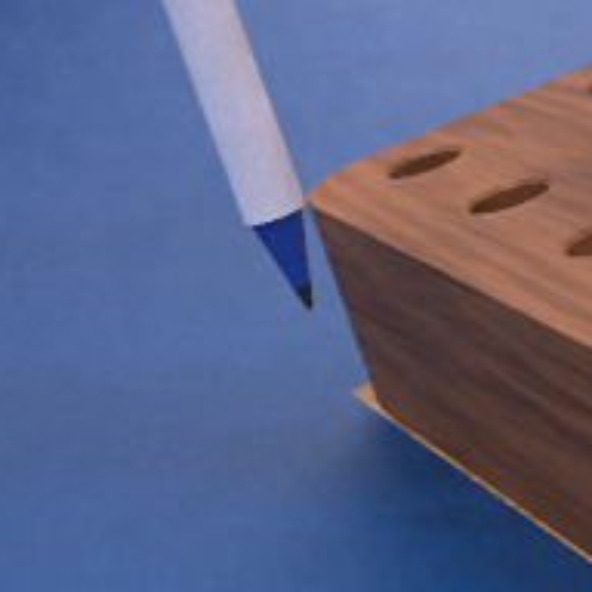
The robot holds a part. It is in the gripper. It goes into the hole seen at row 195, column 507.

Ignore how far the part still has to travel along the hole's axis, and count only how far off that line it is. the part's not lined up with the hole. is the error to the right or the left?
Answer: to the left

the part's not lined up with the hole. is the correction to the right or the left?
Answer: to the right

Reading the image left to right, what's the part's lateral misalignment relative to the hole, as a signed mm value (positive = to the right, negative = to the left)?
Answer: -25.3 mm

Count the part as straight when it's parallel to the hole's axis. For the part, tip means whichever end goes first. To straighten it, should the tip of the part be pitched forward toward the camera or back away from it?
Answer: The tip should be pitched back away from the camera.

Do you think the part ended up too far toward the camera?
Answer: Yes
